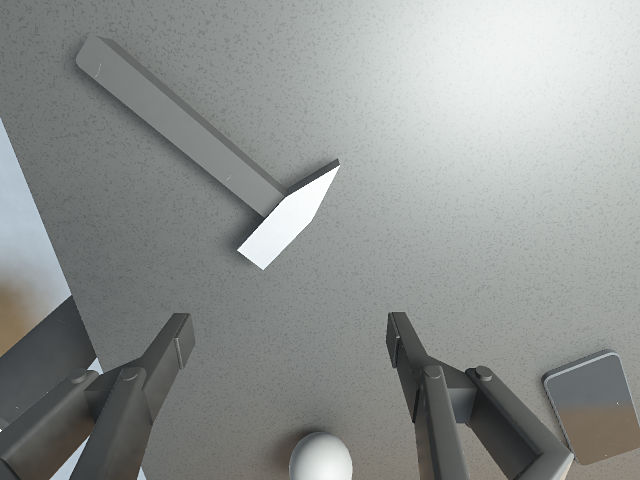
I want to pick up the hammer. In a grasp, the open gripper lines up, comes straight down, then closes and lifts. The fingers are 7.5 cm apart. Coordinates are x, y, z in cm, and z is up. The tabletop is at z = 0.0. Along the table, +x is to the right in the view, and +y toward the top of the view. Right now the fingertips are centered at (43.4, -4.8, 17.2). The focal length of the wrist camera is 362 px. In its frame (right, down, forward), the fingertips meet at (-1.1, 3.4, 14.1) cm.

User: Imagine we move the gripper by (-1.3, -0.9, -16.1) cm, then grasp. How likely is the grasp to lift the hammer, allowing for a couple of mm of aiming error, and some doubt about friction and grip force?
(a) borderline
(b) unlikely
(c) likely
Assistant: a

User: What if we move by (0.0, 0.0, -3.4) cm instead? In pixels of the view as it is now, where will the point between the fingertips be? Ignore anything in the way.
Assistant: (295, 282)

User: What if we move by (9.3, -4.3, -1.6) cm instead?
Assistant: (490, 378)

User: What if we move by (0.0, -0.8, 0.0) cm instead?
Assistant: (291, 344)

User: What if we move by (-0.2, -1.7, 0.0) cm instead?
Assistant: (286, 362)
